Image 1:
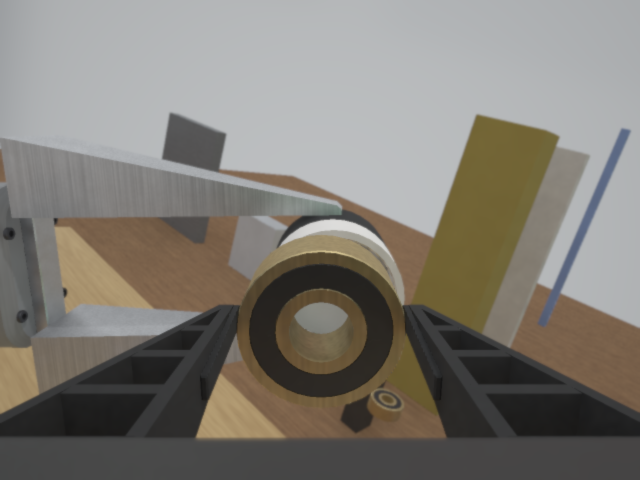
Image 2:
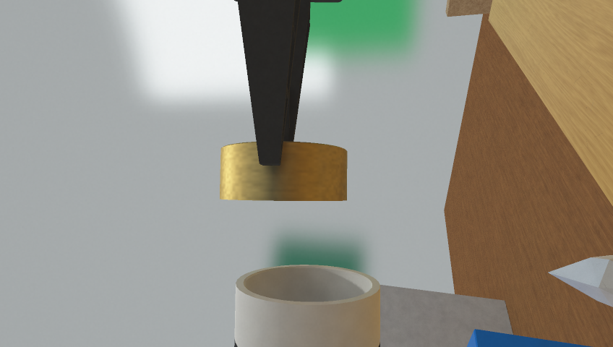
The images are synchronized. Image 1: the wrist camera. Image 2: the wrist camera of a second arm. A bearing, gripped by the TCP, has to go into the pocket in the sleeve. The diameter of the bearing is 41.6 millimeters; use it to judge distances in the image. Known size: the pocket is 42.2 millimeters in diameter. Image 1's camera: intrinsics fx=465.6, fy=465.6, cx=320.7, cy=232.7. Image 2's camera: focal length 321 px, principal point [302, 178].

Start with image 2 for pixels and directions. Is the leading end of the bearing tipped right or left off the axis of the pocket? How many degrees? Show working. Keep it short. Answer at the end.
Leading end at [283, 199]
10 mm back along its center line: [284, 169]
If it were straight, that would be at [284, 169]
The difference has a component of 0.0 px right
At about 2.99 px/mm, that's 0.0 / 2.99 = 0.0 mm
Its tail end leans asin(0.0 / 10) = 0° that way
Answer: 0 degrees

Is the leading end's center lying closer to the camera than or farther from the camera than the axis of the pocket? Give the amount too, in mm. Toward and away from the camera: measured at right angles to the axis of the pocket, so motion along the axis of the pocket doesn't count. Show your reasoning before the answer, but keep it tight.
Image 2: leading end at [283, 199], pocket at [307, 280]
Image 1: leading end at [321, 307], pocket at [333, 299]
Let g be the gap along the axis, d the offset away from image 2's camera, and s the offset to the right in image 2
s ≈ -8.4 mm
In image 2 it looks 25.6 mm out along the axis: 0.97 g + 0.26 d + 0.01 s = 25.6
In image 1 it looks -3.6 mm across the axis (right is positive): 1.0 d - 0.05 s = -3.6
Solving: g = 27.6 mm, d = -4.0 mm
Answer: 4.0 mm closer

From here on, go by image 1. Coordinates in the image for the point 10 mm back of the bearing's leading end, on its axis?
[321, 322]

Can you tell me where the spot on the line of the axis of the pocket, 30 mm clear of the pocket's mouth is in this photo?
[336, 338]

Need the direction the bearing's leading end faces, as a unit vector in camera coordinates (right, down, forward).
[0.00, -0.23, 0.97]

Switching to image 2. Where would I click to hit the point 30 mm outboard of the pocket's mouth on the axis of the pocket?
[308, 192]

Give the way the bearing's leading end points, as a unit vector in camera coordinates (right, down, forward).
[-0.01, 1.00, -0.05]

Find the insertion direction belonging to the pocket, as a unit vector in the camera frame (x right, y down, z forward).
[-0.01, 1.00, -0.05]

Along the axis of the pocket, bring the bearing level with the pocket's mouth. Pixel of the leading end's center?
[282, 283]

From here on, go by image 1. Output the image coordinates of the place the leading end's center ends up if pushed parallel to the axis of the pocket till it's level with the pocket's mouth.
[321, 276]
